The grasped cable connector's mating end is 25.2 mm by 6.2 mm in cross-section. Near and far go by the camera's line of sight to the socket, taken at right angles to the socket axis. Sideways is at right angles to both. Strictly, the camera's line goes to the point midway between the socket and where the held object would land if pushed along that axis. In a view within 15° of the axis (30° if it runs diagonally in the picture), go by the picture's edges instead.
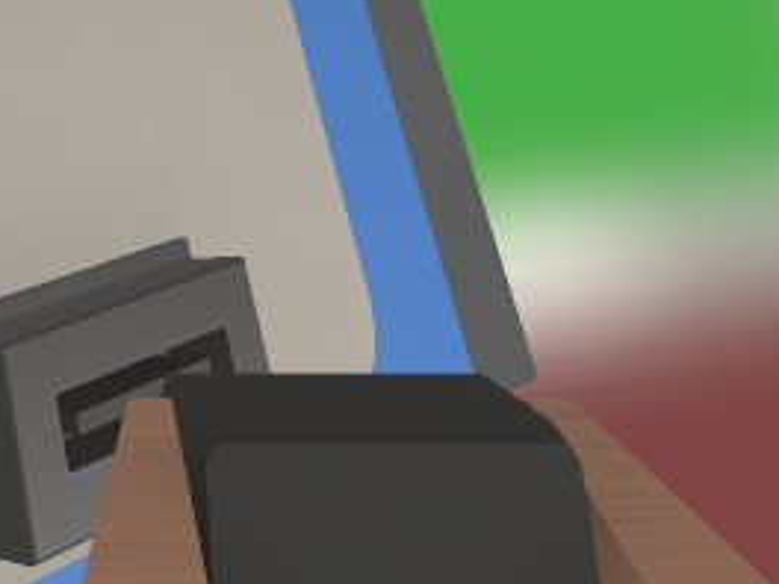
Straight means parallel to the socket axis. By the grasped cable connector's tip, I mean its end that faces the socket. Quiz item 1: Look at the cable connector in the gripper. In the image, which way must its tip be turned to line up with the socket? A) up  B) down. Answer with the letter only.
B
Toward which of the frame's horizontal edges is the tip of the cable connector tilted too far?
Toward the top edge
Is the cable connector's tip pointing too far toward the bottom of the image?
No
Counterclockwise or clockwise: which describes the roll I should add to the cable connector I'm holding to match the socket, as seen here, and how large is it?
Counterclockwise, 11°.
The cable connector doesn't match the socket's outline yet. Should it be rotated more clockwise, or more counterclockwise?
It should be rotated more counterclockwise.
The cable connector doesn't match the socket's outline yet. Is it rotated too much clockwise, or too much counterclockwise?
It's rotated too much clockwise.
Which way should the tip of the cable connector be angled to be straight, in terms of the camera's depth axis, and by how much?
Toward the camera, 33°
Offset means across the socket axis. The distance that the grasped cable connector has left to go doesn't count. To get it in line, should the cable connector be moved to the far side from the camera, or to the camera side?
To the camera side, 2.1 mm.
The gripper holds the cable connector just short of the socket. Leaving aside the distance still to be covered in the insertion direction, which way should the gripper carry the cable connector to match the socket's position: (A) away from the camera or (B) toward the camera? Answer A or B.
B
